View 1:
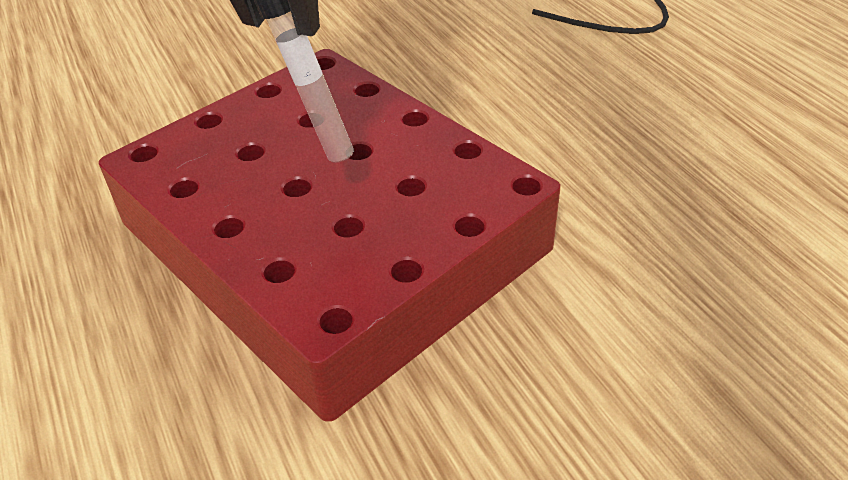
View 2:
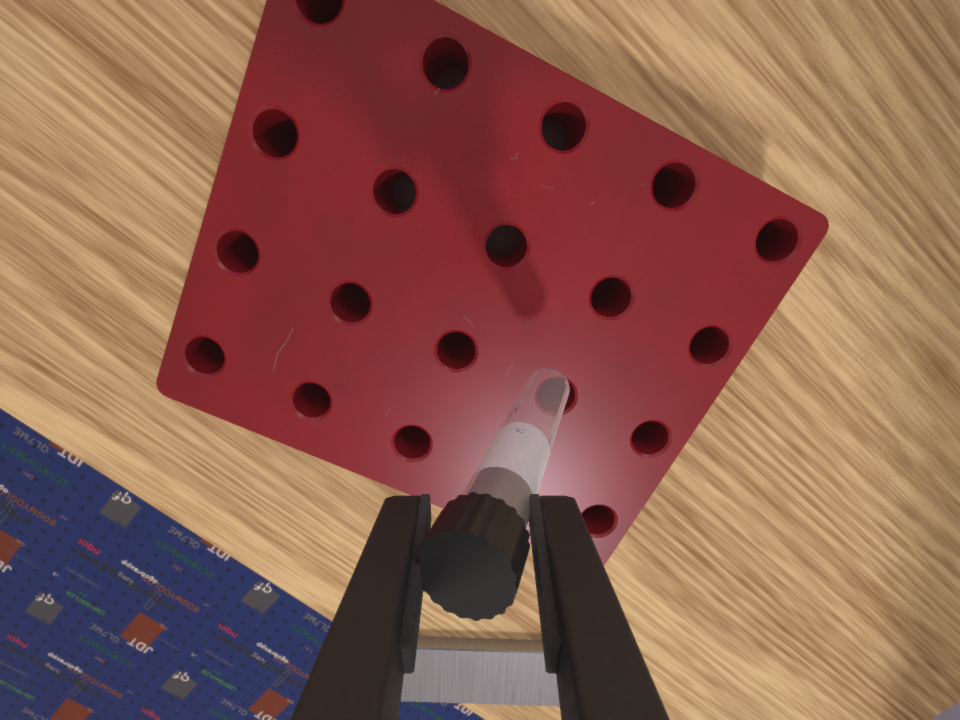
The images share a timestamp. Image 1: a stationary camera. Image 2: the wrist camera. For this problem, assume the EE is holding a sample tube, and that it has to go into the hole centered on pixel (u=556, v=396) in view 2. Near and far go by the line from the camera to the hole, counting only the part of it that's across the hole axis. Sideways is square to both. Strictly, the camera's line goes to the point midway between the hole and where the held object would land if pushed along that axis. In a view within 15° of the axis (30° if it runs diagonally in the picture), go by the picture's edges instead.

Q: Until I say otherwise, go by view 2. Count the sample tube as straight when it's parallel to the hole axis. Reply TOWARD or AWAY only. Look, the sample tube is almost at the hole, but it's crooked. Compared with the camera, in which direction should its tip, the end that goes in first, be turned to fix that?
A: TOWARD

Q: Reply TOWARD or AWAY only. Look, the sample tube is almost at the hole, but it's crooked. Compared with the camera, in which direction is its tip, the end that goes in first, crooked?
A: AWAY

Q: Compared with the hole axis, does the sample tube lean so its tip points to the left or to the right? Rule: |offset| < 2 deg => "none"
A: right

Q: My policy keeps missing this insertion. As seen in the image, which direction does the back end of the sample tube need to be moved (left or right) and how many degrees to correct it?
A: Right, 15 degrees

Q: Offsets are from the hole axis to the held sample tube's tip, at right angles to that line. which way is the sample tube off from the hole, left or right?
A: left

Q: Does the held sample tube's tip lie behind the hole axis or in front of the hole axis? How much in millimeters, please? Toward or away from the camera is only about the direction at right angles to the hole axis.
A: in front, 16 mm
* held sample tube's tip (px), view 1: (341, 155)
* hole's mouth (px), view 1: (348, 225)
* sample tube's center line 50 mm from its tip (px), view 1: (299, 57)
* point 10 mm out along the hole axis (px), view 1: (346, 209)
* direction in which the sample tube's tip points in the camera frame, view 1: [0.29, 0.75, 0.59]
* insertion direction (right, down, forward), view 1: [0.03, 0.71, 0.70]
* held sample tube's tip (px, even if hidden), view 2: (548, 386)
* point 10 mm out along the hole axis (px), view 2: (560, 407)
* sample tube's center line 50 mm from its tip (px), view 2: (511, 470)
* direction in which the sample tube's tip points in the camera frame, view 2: [0.28, -0.29, 0.92]
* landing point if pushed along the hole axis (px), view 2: (537, 357)
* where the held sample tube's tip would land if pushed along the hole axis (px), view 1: (347, 202)

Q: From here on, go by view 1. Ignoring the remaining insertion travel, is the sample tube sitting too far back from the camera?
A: Yes.

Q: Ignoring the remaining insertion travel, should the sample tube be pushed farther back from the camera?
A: No.

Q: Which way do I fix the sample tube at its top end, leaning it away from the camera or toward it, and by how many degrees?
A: Toward the camera, 9°

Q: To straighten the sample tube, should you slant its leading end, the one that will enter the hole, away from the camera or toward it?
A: away
